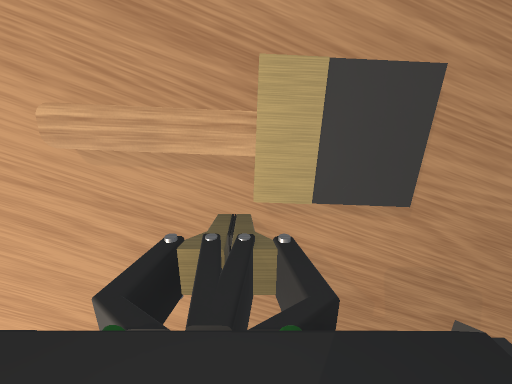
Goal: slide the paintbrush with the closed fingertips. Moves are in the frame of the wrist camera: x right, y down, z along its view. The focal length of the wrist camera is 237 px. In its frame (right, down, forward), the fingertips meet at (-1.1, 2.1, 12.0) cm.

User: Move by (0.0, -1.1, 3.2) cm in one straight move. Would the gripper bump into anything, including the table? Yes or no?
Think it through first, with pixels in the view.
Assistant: Path of the gripper's tip: (234, 232) to (239, 207)
Height above the table: 0.4 cm to -3.0 cm
After 0.4 cm, a finger hits the table at (237, 211).
Answer: Yes

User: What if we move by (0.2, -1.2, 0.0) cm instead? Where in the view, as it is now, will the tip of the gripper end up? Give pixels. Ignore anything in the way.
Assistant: (239, 209)
